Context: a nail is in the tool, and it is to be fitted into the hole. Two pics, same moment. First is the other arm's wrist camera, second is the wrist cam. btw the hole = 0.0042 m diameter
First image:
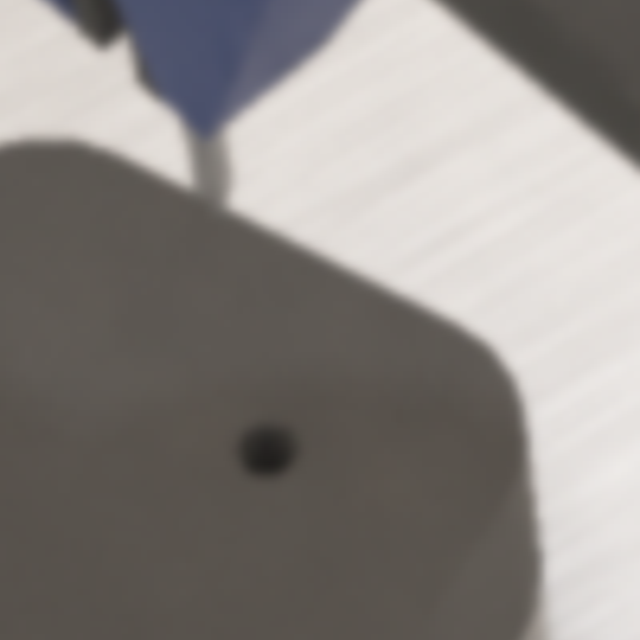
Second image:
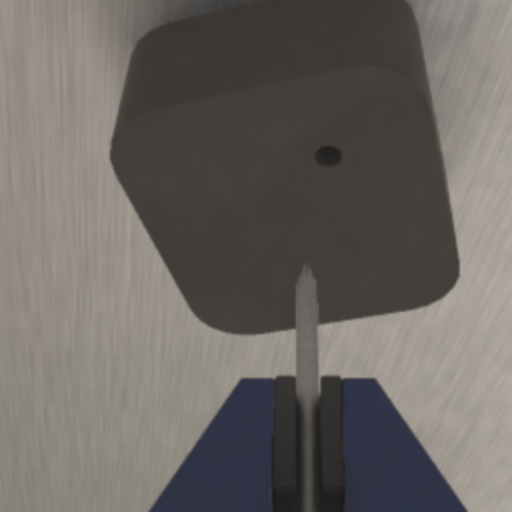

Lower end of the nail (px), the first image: (220, 214)
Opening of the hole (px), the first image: (267, 449)
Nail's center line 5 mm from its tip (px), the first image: (212, 173)
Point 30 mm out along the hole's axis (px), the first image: (213, 232)
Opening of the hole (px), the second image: (328, 157)
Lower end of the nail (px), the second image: (306, 262)
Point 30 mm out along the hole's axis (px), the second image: (331, 304)
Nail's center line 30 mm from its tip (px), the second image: (308, 456)
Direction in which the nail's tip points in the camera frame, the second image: [-0.01, -0.73, 0.68]
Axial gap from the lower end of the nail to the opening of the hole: 25.0 mm
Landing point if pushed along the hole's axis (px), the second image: (306, 142)
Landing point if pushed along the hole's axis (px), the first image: (264, 395)
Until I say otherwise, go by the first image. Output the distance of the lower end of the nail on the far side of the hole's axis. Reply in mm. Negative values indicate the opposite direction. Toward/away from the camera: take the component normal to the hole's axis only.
4.3
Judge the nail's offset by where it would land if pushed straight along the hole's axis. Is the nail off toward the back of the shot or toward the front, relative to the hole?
Toward the back
